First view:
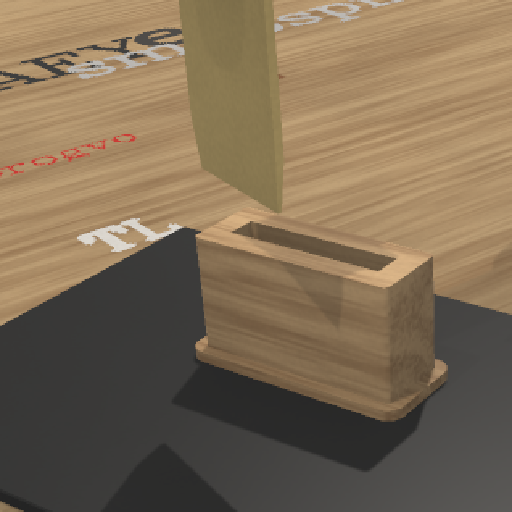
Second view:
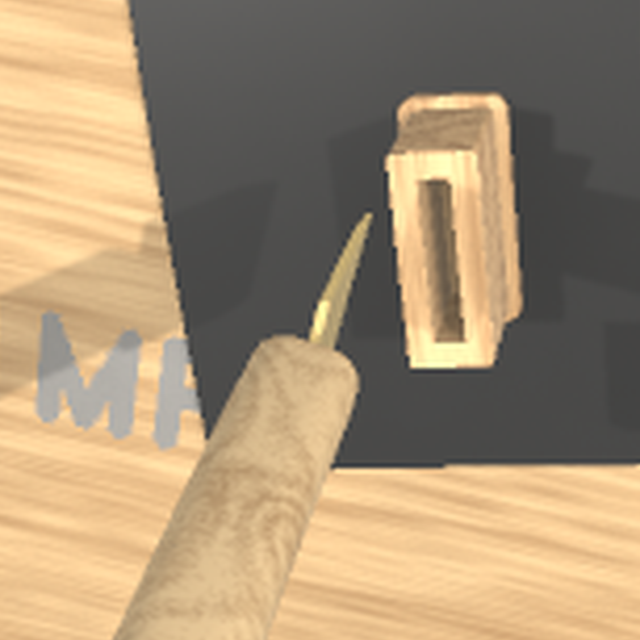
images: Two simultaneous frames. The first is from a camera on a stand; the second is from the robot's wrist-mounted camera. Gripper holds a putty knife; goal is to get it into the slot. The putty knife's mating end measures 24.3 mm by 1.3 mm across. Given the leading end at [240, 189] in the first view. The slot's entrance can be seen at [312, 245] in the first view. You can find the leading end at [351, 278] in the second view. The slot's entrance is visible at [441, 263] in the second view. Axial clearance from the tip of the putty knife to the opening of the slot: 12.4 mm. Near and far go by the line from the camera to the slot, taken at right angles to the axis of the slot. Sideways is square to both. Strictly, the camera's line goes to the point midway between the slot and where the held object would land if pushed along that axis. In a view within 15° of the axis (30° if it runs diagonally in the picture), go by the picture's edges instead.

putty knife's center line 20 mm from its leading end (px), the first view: [227, 52]
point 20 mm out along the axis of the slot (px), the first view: [304, 120]
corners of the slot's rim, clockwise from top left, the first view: [230, 232], [251, 221], [397, 258], [378, 271]
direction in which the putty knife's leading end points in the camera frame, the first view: [0.03, 0.86, 0.51]
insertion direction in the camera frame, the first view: [0.03, 0.86, 0.51]
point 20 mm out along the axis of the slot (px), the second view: [419, 322]
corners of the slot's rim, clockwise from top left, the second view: [416, 179], [450, 178], [465, 343], [433, 344]
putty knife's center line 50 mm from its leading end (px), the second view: [269, 457]
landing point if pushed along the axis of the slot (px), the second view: [367, 243]
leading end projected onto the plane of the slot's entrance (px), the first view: [247, 267]
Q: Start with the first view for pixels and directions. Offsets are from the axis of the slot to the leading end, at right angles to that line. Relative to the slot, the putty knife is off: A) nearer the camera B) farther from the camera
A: A
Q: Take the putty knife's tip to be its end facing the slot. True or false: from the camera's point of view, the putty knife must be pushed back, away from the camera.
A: True
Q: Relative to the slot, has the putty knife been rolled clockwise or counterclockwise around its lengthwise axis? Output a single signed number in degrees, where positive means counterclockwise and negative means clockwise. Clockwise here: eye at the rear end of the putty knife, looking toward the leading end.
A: -21
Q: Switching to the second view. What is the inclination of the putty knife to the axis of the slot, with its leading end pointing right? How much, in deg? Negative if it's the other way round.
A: 0
